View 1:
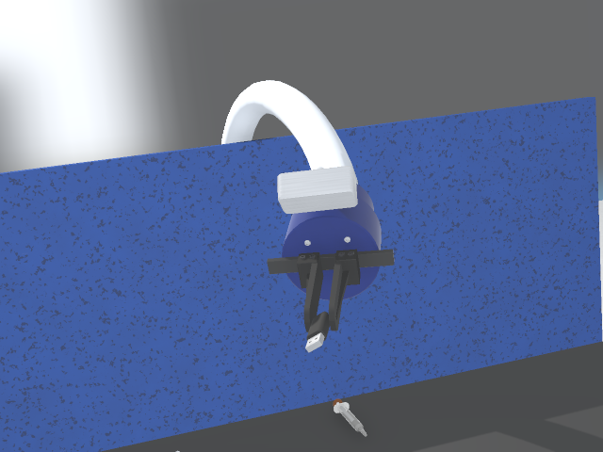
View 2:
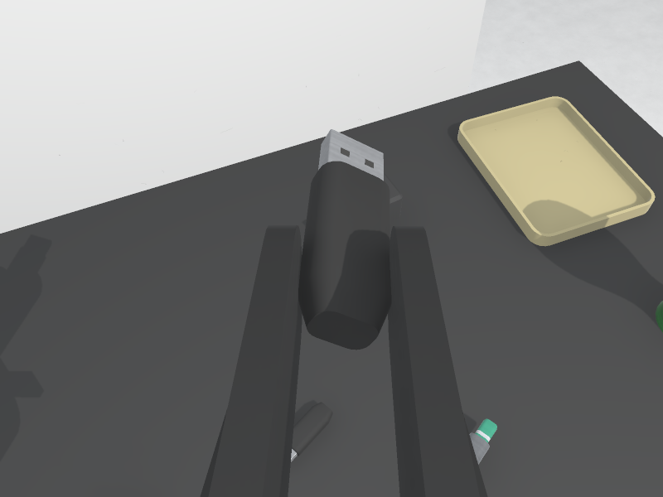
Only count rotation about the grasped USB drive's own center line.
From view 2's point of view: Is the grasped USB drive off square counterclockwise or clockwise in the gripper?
Clockwise
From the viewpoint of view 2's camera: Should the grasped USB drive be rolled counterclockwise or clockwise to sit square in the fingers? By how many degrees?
Counterclockwise, 28°
